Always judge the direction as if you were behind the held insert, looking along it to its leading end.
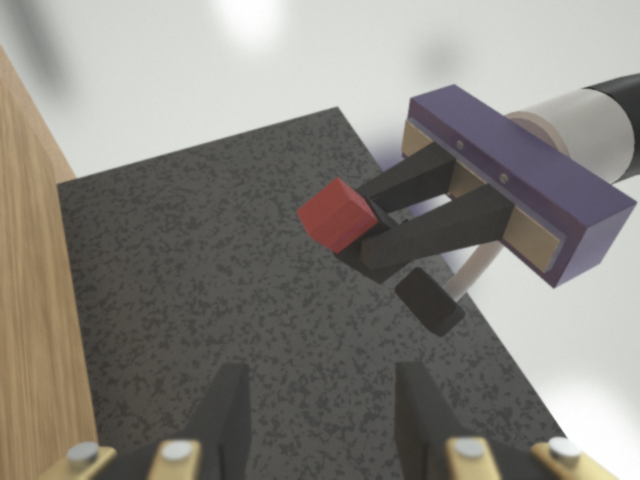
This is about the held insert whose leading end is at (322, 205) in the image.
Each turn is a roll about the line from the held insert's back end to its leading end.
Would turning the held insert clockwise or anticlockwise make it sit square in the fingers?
clockwise
